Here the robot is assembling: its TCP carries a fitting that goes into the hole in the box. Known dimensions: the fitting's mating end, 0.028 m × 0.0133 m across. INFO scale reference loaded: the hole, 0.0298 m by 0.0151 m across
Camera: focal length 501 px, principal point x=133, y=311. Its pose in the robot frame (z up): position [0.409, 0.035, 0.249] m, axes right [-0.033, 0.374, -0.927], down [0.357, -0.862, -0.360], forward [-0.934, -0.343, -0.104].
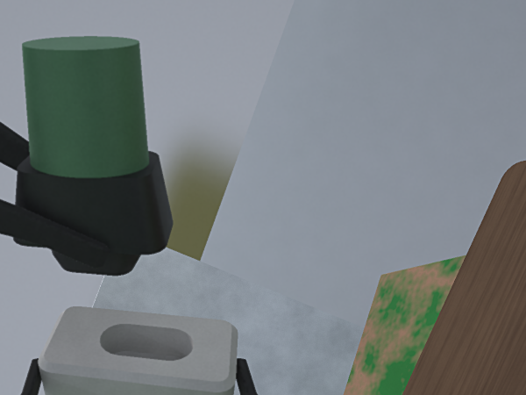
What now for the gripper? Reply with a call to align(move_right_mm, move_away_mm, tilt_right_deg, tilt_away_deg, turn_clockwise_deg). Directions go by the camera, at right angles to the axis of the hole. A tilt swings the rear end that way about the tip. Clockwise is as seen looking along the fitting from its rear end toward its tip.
align(13.8, -14.5, -1, -3, 0)
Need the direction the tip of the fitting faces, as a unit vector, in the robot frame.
[-0.26, -0.89, -0.38]
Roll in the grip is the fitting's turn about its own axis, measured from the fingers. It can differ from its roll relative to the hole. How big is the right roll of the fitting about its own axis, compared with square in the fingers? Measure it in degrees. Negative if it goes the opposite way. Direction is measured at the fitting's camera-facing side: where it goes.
0
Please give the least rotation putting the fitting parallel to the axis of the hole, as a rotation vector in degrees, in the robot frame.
[1, 1, -2]
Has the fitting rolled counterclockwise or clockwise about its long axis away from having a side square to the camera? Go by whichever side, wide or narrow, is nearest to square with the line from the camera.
Clockwise
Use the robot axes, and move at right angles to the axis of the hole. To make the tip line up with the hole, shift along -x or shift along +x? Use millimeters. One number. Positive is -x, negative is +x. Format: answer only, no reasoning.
-12.7
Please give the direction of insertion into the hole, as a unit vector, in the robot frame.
[-0.31, -0.87, -0.38]
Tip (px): x=97, y=264
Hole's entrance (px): x=146, y=341
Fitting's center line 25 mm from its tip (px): x=91, y=188
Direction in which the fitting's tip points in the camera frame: [0.02, 0.81, 0.59]
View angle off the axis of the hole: 48°
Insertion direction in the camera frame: [0.04, 0.78, 0.62]
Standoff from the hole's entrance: 20.2 mm
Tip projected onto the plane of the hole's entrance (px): x=102, y=315
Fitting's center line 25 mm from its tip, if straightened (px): x=90, y=190
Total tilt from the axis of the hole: 3°
